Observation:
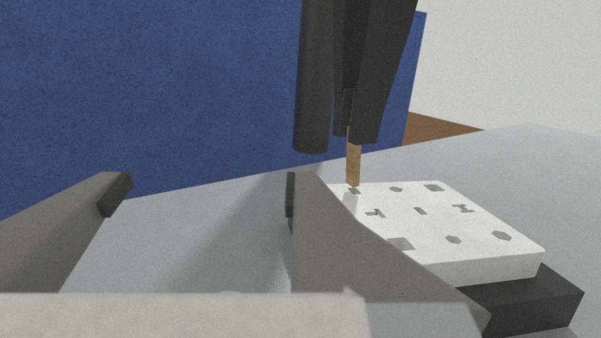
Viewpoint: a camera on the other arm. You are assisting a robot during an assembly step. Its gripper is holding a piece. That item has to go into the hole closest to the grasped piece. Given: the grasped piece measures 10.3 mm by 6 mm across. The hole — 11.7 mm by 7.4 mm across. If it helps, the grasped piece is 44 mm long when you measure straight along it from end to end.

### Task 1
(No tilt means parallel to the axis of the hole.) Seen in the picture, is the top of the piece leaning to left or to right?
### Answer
left
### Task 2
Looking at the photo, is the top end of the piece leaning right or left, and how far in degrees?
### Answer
Left, 5°
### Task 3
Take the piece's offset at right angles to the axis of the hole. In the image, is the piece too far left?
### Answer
Yes
